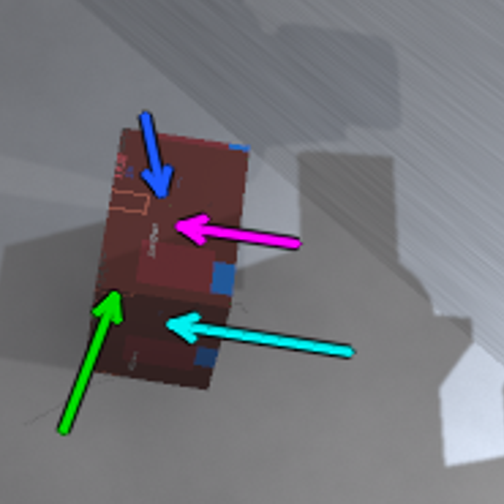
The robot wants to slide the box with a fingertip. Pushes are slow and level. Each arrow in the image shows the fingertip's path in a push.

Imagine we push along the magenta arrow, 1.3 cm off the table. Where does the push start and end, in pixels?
From (296, 243) to (181, 226)

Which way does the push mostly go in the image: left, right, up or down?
left

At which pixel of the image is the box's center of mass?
(165, 260)

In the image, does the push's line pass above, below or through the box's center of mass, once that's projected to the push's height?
Above it

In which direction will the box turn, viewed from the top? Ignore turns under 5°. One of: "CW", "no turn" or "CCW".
CCW
